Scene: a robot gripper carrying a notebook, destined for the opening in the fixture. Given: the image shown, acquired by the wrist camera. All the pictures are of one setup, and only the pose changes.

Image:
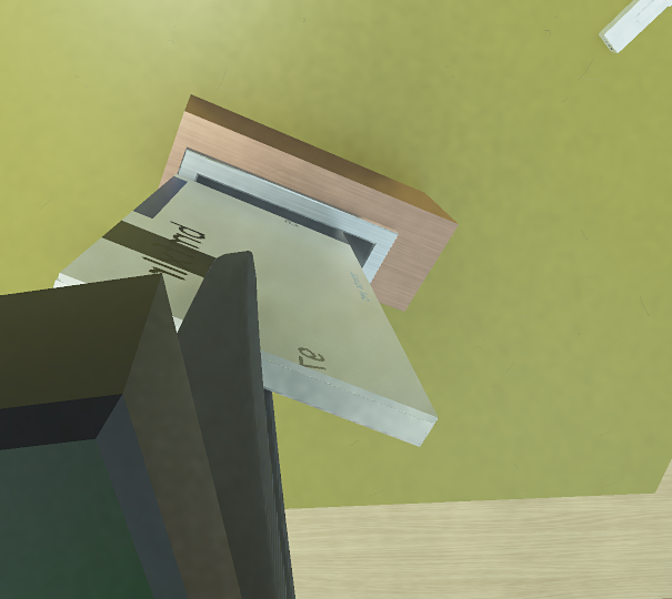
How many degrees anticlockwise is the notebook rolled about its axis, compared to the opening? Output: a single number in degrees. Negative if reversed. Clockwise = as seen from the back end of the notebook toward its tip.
0

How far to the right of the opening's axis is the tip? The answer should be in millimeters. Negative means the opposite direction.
-8.3

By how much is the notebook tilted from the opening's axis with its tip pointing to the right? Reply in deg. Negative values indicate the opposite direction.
+3

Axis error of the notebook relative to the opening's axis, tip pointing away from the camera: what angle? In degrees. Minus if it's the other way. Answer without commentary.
+8

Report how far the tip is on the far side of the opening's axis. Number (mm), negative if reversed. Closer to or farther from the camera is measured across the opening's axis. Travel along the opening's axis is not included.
-6.3

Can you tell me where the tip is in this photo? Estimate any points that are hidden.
[261, 217]

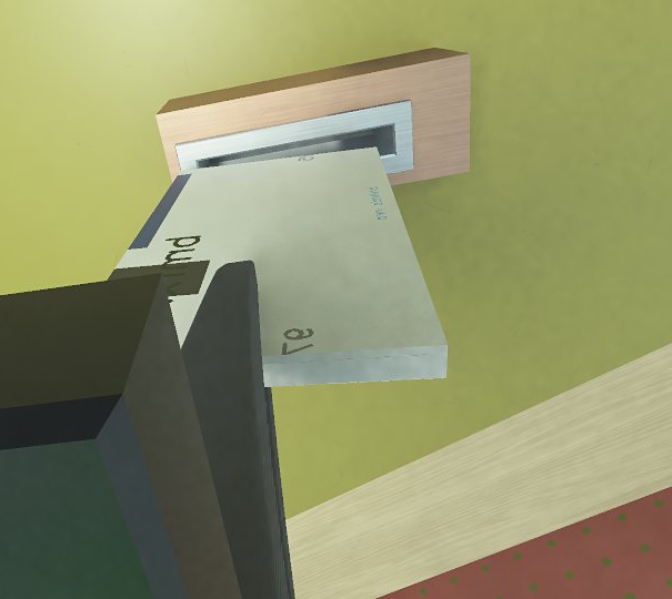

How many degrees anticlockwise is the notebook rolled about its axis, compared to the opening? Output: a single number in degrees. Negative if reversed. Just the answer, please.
-2

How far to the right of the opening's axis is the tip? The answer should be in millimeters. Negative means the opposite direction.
-8.2

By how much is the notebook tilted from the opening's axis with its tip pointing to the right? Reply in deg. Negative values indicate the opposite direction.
+6

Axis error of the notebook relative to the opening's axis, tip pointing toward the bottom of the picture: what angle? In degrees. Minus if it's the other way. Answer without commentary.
-3

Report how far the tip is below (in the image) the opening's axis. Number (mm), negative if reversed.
+0.4

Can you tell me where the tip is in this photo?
[277, 167]

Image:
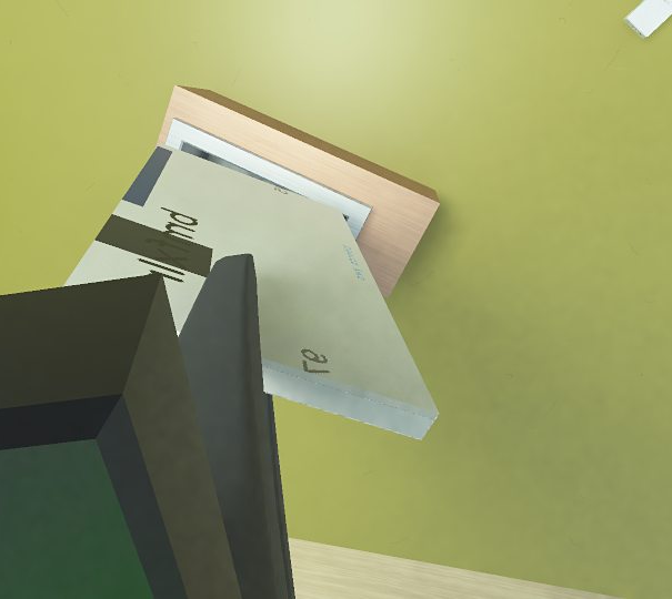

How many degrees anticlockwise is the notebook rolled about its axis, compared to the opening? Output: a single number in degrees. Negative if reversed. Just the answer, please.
0

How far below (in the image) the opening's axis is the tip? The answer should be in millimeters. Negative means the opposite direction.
-3.7

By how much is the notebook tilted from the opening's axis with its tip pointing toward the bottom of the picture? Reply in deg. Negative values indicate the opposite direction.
-15

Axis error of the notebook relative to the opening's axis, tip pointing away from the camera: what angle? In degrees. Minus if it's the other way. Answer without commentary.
+11

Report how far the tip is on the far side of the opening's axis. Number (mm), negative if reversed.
-4.5

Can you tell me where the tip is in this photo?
[249, 185]

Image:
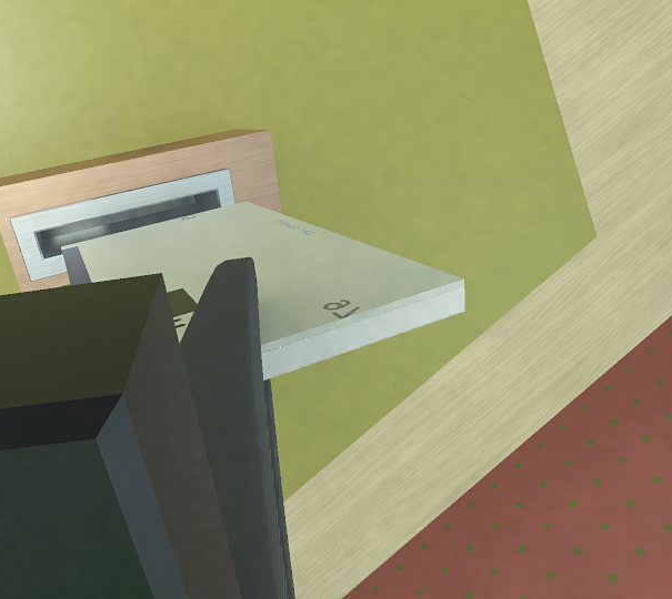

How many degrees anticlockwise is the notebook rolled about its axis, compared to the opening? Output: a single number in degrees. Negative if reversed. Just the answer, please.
0

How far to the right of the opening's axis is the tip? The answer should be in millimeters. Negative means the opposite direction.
+5.9

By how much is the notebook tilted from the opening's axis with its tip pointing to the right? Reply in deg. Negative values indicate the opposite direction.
0

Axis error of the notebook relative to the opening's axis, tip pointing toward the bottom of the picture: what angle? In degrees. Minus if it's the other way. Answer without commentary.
0

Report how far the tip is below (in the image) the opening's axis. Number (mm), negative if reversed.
-0.7

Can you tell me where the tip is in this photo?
[159, 231]
